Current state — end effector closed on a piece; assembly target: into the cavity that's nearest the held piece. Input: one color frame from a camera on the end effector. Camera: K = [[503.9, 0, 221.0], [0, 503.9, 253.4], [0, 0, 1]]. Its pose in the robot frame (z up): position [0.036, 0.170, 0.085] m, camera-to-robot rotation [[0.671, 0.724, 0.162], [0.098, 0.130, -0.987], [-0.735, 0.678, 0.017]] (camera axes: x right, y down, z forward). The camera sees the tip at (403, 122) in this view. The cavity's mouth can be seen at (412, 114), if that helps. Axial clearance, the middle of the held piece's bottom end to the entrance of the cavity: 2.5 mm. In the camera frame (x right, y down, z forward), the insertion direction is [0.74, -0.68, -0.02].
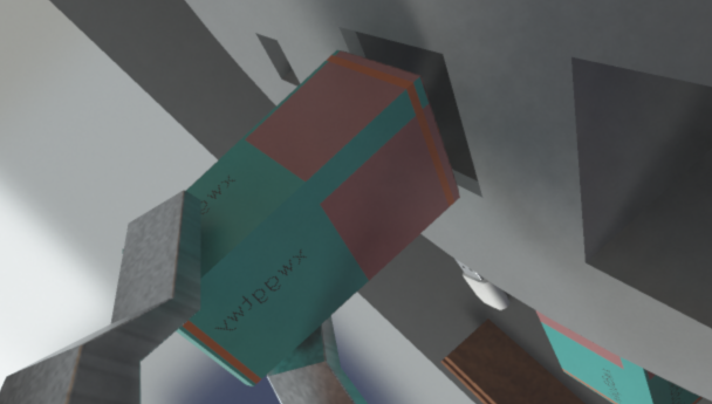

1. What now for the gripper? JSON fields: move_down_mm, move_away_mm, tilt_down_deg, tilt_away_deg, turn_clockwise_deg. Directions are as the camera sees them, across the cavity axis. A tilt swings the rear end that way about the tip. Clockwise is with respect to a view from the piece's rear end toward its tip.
{"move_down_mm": 0.0, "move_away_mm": -0.1, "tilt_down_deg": 0, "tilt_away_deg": 0, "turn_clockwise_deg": 0}
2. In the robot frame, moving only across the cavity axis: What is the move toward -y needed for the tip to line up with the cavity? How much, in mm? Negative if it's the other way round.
0
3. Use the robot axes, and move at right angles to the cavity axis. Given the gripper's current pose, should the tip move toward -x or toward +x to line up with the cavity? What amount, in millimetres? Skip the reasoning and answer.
0 mm
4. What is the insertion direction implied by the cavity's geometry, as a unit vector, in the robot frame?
[0.00, 0.00, -1.00]
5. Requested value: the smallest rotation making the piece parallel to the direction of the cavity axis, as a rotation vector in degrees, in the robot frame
[0, 0, 0]
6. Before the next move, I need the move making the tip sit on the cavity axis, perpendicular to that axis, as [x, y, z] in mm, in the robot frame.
[0.0, 0.1, 0.0]
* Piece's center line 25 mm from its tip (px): (316, 202)
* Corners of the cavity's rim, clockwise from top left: (347, 36), (436, 60), (474, 188), (395, 150)
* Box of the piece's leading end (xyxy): [344, 51, 458, 190]
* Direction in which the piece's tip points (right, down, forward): [0.73, -0.68, -0.02]
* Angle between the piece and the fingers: 56.0°
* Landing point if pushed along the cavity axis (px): (412, 114)
